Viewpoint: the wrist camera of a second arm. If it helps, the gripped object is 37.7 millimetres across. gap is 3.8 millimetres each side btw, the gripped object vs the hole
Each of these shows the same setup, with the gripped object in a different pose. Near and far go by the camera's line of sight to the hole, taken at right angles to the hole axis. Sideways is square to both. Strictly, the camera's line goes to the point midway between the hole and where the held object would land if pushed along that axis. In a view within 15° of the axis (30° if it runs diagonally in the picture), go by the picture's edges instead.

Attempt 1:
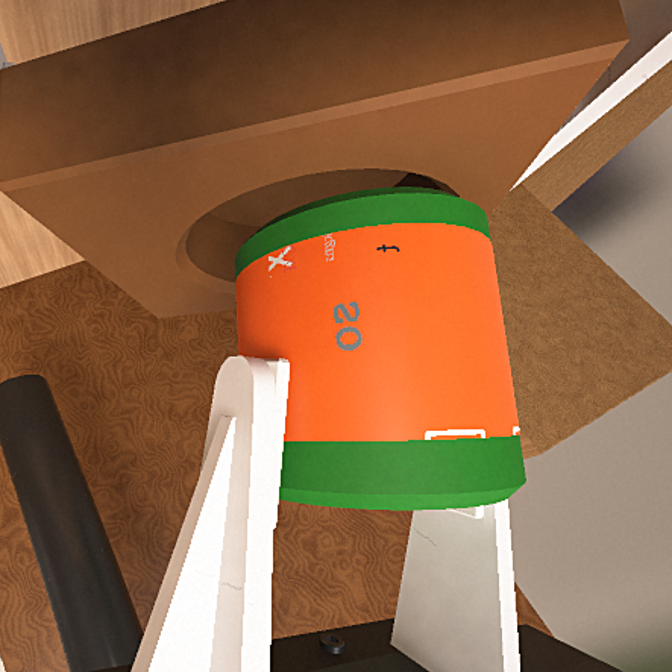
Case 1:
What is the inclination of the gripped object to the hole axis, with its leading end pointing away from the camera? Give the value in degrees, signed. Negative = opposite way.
-2
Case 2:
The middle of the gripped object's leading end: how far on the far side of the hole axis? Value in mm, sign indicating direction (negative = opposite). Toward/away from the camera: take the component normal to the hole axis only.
-6.8
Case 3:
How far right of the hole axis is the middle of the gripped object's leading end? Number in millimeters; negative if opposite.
6.8

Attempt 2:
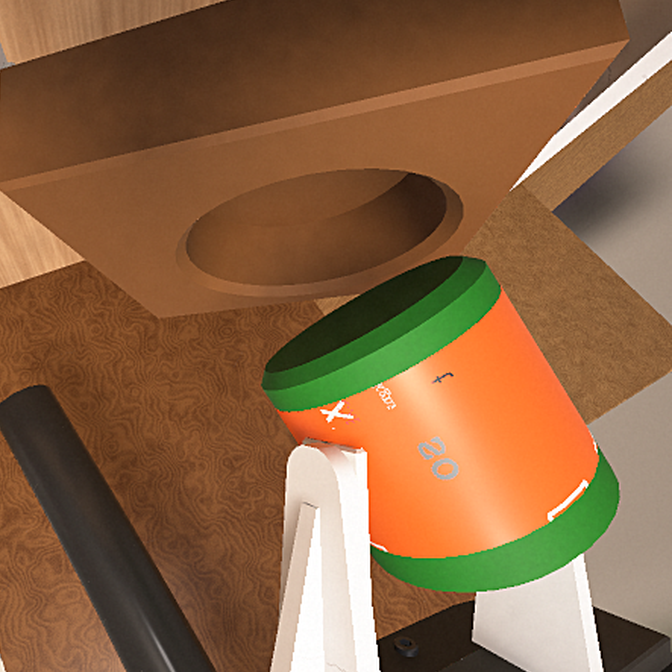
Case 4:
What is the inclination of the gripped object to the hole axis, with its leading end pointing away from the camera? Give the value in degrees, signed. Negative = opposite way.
-25
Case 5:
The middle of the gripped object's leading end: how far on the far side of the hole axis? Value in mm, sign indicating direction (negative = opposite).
-5.3
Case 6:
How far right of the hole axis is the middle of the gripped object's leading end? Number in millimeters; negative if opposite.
6.2

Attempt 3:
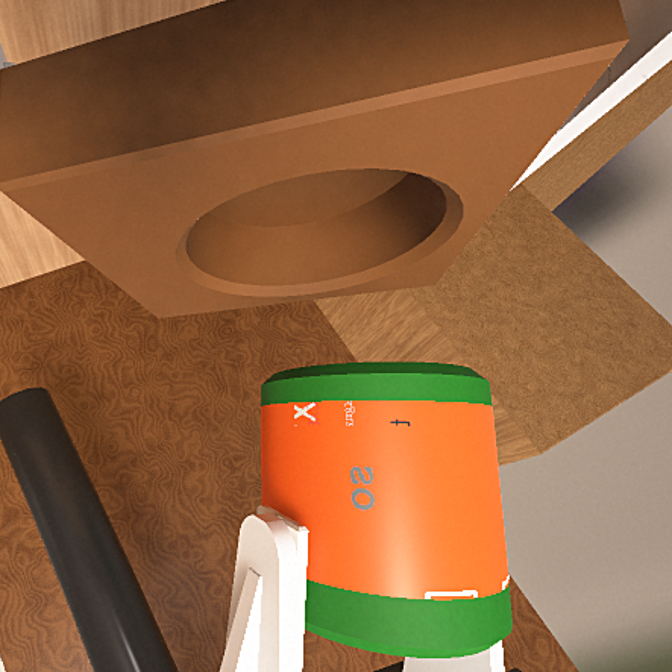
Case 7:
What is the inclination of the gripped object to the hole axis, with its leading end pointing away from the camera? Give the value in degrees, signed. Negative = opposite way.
-1
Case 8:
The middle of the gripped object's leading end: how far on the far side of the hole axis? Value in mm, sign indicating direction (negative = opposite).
6.8
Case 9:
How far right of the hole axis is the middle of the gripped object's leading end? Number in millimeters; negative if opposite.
7.4

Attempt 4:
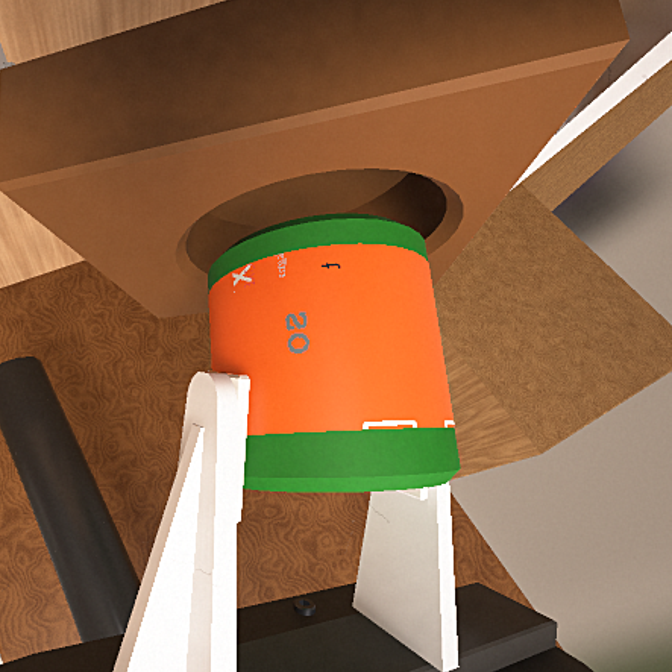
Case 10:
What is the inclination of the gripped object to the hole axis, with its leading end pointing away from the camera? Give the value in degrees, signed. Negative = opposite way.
0
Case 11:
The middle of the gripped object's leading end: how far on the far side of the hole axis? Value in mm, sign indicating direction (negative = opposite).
0.0
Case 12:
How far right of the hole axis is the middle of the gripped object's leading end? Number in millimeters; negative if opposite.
0.0

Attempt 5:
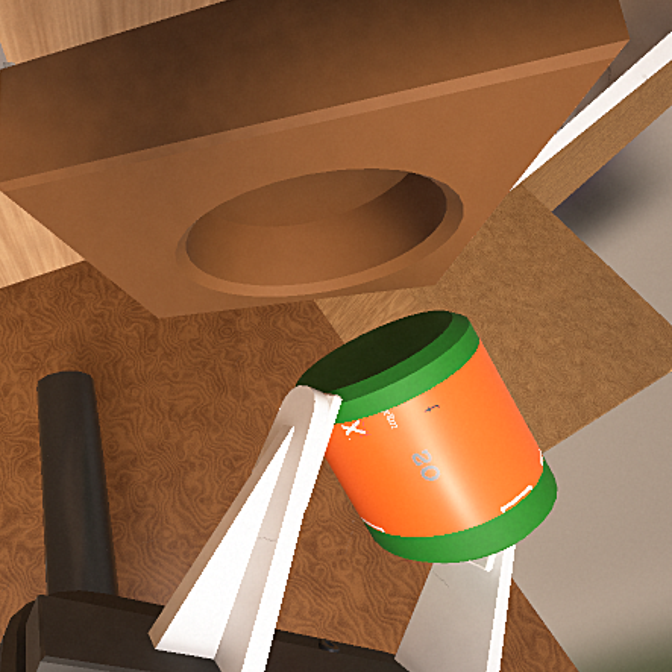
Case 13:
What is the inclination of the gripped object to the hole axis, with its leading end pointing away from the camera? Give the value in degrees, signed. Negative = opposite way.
-25
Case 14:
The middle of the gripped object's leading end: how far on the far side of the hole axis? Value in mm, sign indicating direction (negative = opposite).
18.8
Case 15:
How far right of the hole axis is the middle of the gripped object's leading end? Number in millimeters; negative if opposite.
8.9

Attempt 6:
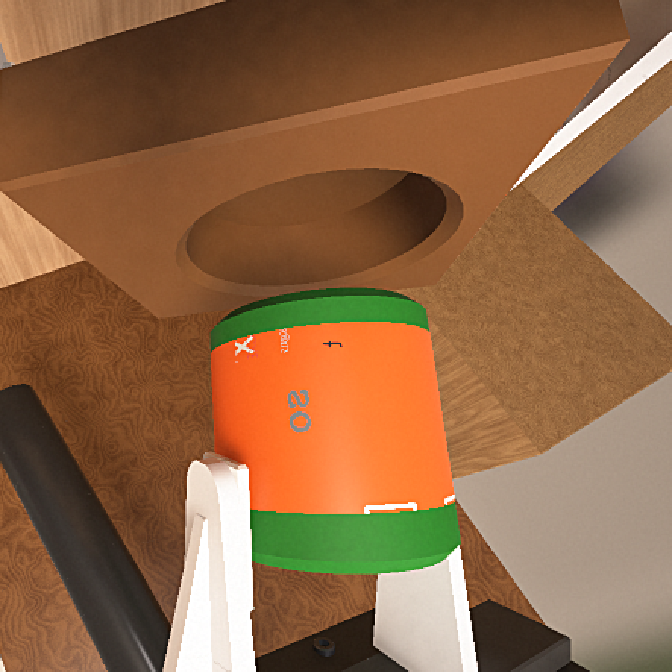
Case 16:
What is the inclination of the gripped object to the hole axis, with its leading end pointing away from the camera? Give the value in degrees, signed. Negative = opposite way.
0
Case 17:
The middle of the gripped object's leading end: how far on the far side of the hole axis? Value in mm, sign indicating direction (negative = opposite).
2.5
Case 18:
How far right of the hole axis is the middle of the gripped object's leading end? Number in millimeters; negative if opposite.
-0.7

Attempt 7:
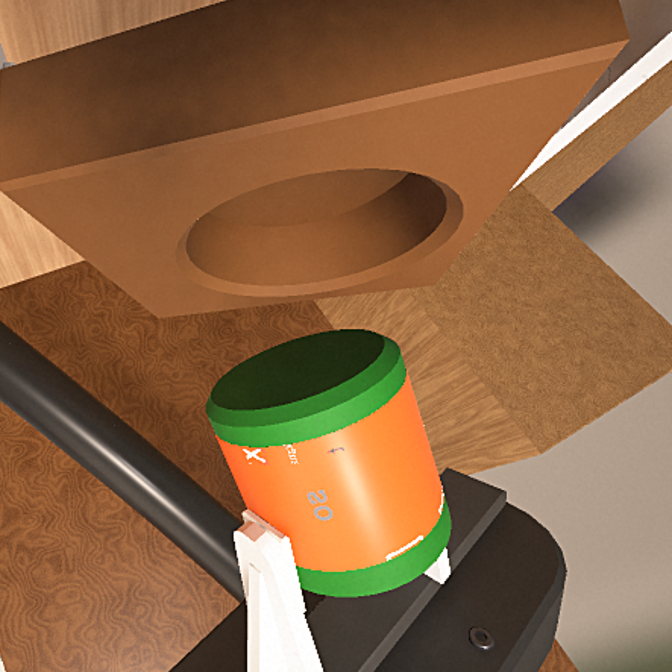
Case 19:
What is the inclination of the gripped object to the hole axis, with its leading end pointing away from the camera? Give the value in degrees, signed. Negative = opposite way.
-30
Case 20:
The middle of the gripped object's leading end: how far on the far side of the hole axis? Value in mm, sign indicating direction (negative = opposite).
6.0
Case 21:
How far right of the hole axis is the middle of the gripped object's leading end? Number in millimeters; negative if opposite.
-4.9
